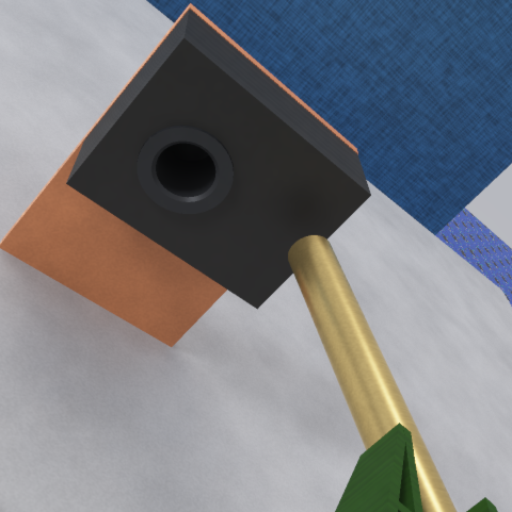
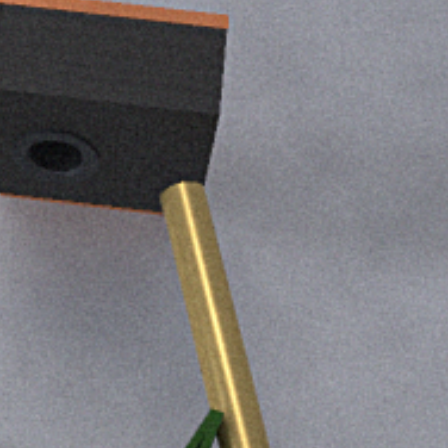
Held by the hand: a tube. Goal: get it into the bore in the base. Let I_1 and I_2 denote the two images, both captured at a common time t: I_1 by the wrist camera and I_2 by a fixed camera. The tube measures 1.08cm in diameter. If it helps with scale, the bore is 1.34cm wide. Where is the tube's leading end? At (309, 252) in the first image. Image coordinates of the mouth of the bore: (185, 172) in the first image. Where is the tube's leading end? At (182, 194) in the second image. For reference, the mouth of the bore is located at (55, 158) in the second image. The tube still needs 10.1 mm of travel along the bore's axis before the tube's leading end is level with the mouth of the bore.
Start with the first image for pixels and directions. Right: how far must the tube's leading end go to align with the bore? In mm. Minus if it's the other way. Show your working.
Tip at (309, 252), bore at (185, 172)
Gap along the axis ≈ 10.1 mm
Pushed straight in, it lands at (306, 232)
Its miss has a component of 118.2 px right
Scale that way ≈ 4.25 px/mm
Offset = 118.2 / 4.25 = 27.8 mm
Answer: -27.8
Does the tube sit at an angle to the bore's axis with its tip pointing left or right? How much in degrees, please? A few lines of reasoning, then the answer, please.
Tip at (309, 252)
50 mm back along its center line: (381, 416)
If it were straight, that would be at (331, 388)
The difference has a component of 54.1 px right
At about 5.2 px/mm, that's 54.1 / 5.2 = 10.4 mm
Its back end leans asin(10.4 / 50) = 12° that way, so its tip points left
Answer: left, 12 degrees
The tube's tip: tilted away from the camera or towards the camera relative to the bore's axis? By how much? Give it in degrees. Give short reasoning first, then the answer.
Tip at (309, 252)
50 mm back along its center line: (381, 416)
If it were straight, that would be at (331, 388)
The difference has a component of 38.5 px away from the camera
At about 3.95 px/mm, that's 38.5 / 3.95 = 9.7 mm
Its back end leans asin(9.7 / 50) = 11° that way, so its tip points towards the camera
Answer: towards, 11 degrees
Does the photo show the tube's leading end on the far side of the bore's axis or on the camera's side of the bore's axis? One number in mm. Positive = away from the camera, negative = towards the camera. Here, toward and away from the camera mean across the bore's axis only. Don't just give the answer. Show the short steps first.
The first image: tip at (309, 252), bore at (185, 172)
The second image: tip at (182, 194), bore at (55, 158)
Let g be the gap along the axis, d the offset away from the first image's camera, and s the offset to the right in the first image
s ≈ 27.8 mm
In the first image it looks 13.9 mm out along the axis: 0.41 g + 0.89 d - 0.17 s = 13.9
In the second image it looks 3.8 mm out along the axis: 0.82 g + 0.41 d - 0.4 s = 3.8
Solving: g = 10.0 mm, d = 16.3 mm
Answer: 16.3
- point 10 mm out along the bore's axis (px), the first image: (183, 191)
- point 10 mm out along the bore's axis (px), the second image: (50, 192)
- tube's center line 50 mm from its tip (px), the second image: (228, 382)
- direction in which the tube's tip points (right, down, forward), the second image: [-0.16, -0.87, 0.46]
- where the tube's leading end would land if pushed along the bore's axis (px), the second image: (185, 159)
